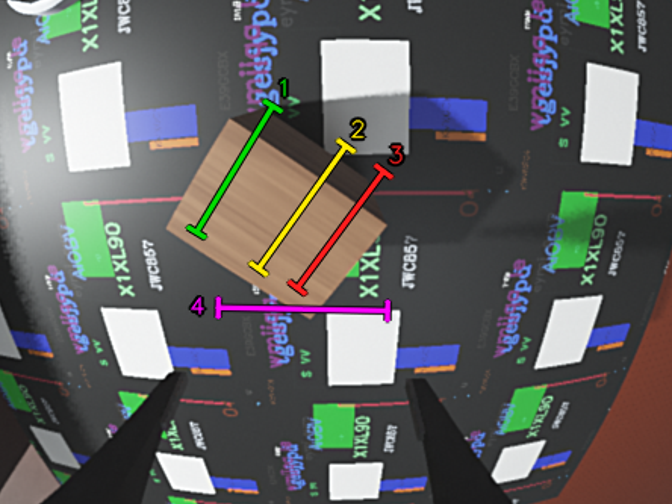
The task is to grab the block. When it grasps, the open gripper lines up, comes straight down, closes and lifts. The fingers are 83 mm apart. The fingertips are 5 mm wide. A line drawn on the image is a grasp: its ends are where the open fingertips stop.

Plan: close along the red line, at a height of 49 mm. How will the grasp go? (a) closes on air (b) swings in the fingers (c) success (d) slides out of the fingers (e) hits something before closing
c
